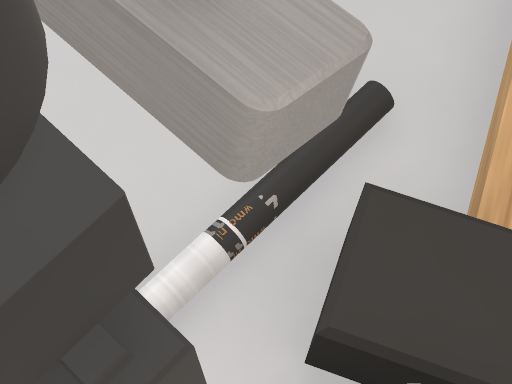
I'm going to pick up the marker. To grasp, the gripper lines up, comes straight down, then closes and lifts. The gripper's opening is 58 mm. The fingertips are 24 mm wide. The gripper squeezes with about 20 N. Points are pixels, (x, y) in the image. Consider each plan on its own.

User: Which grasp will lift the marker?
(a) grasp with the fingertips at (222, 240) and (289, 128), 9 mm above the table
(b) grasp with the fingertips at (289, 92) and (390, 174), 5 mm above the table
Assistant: (b)
